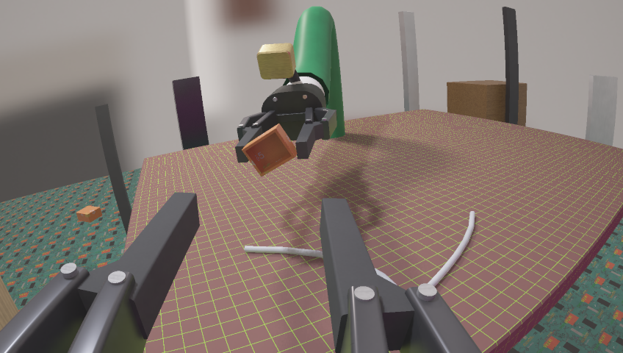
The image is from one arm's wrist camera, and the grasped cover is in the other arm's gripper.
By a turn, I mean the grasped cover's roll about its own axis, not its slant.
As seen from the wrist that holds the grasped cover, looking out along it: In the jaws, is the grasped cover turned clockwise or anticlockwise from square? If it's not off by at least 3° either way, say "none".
Clockwise
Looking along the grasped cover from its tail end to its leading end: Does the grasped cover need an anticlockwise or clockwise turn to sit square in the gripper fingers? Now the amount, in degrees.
Anticlockwise, 27.4°
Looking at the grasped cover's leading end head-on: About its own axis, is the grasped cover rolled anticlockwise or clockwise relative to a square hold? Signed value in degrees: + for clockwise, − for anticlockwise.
-27.4
